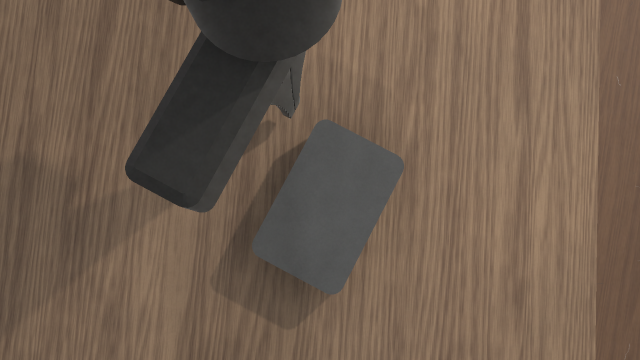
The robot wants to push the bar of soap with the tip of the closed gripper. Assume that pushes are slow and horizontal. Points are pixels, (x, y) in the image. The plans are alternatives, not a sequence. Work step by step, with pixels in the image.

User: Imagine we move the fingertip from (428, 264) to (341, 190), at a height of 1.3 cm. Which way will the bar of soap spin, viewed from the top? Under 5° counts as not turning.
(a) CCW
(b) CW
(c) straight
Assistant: Center of mass: (328, 207)
Looking along the push, its line passes 1.3 cm right of the center of mass.
Pushing on the right turns it counterclockwise.
Answer: a

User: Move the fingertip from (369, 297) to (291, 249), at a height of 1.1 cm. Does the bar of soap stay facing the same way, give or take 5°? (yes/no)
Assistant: Center of mass: (328, 207)
Looking along the push, its line passes 3.3 cm left of the center of mass.
Pushing on the left turns it clockwise.
Answer: no

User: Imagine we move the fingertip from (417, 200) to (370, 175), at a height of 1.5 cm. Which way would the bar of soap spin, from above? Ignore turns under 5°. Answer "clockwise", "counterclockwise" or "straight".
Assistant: Center of mass: (328, 207)
Looking along the push, its line passes 2.8 cm right of the center of mass.
Pushing on the right turns it counterclockwise.
Answer: counterclockwise

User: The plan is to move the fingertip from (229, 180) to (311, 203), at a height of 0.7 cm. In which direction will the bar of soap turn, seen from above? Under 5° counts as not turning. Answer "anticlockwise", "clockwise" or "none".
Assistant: Center of mass: (328, 207)
The line of the push goes through the center of mass.
That leaves almost no lever to turn it.
Answer: none

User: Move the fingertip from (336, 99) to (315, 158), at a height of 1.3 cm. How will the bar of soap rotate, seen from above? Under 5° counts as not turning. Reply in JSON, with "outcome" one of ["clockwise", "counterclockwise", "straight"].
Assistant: Center of mass: (328, 207)
Looking along the push, its line passes 1.7 cm right of the center of mass.
Pushing on the right turns it counterclockwise.
Answer: {"outcome": "counterclockwise"}
